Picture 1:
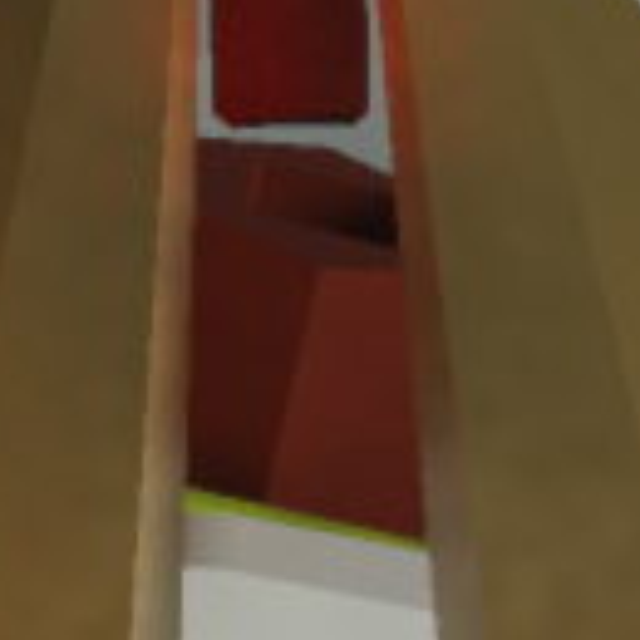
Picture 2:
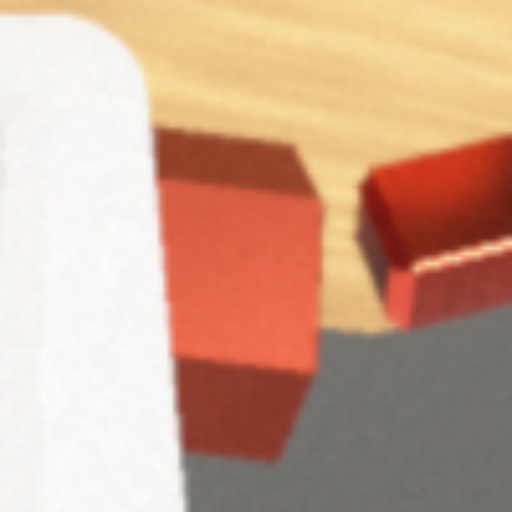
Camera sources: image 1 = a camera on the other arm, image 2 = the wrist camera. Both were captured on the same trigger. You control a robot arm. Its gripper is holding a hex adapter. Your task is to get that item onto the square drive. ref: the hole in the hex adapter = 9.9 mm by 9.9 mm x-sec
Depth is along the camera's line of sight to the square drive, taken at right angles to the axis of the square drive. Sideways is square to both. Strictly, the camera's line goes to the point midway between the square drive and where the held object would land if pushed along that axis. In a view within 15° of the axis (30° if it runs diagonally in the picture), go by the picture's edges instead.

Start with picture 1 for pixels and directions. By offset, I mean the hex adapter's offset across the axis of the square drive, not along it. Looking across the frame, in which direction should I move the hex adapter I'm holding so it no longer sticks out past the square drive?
To the left.
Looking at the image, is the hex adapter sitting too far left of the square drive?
No
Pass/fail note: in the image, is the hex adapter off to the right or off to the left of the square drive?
Off to the right
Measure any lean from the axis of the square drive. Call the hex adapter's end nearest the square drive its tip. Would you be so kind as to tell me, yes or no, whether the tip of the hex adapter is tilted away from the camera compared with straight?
Yes
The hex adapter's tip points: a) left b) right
b
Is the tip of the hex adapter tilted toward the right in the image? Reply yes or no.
yes
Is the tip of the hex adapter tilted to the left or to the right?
The tip is tilted to the right.
